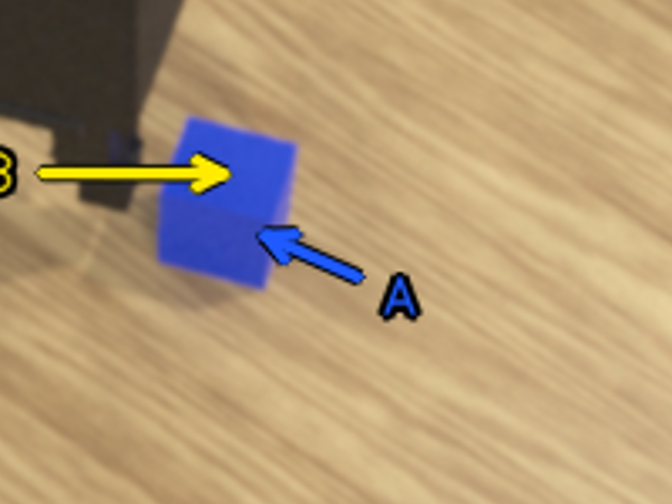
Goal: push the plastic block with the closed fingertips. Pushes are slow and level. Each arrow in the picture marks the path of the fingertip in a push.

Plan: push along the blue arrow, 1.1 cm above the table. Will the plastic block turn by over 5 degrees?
No
